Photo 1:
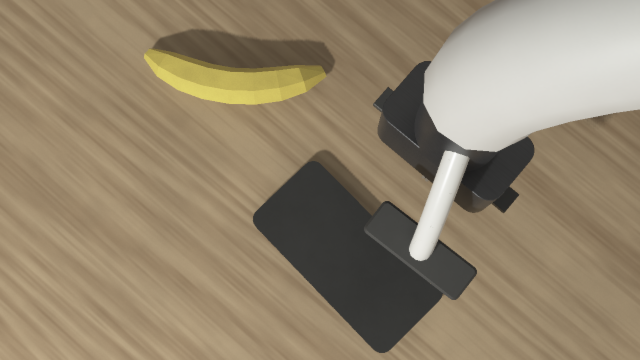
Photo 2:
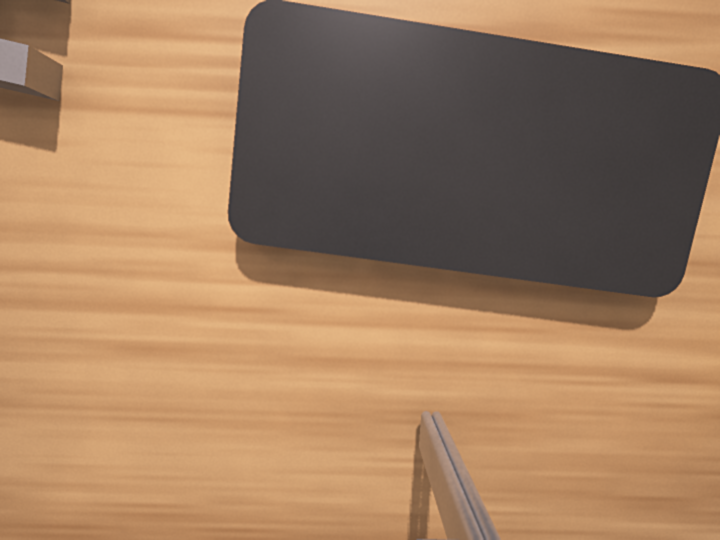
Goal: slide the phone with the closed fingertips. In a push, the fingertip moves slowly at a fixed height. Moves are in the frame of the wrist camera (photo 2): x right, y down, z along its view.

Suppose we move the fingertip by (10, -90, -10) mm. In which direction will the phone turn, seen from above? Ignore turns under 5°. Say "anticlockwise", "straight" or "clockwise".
straight

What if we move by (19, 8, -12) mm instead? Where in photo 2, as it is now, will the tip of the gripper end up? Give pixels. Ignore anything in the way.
(503, 476)

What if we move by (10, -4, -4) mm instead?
(462, 423)

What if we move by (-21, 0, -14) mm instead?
(366, 454)

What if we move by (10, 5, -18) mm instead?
(480, 479)
